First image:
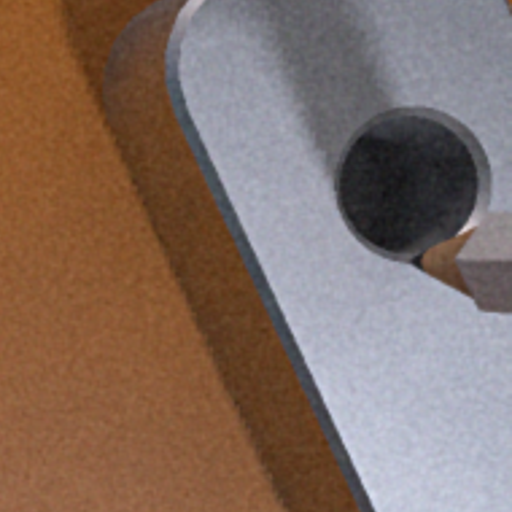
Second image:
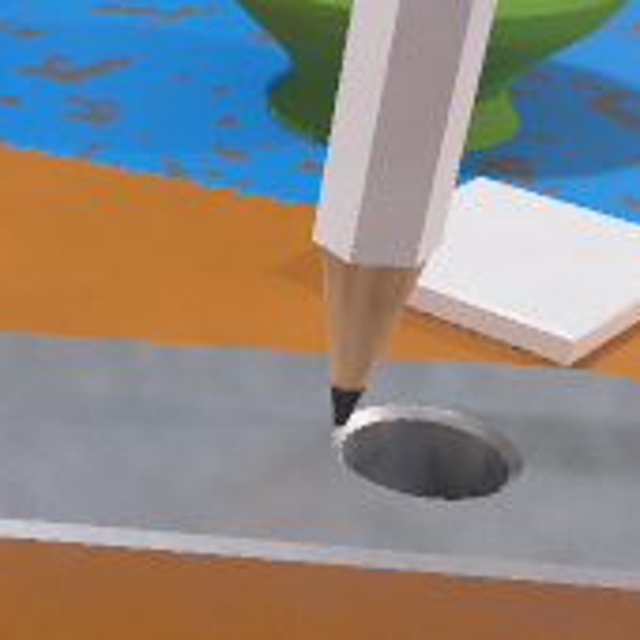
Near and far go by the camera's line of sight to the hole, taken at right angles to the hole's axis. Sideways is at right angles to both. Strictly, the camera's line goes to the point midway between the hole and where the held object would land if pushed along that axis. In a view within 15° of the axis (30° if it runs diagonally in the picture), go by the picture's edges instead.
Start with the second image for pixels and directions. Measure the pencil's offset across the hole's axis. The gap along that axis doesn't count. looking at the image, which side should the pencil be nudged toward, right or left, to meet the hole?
right

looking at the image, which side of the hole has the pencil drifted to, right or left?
left

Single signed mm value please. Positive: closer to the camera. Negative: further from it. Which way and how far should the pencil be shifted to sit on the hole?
1.6
